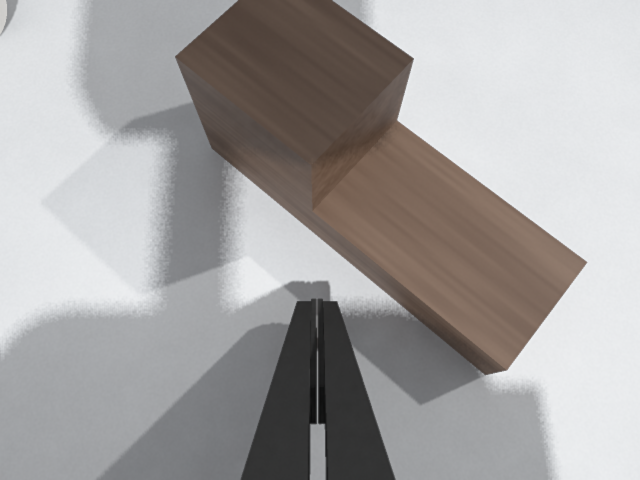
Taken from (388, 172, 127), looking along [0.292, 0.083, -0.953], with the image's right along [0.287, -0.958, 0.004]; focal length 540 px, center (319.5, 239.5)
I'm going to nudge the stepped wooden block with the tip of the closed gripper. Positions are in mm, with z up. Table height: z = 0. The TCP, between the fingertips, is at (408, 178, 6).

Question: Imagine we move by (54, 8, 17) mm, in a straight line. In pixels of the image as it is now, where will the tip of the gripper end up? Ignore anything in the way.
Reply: (352, 65)

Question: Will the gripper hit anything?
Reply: Yes
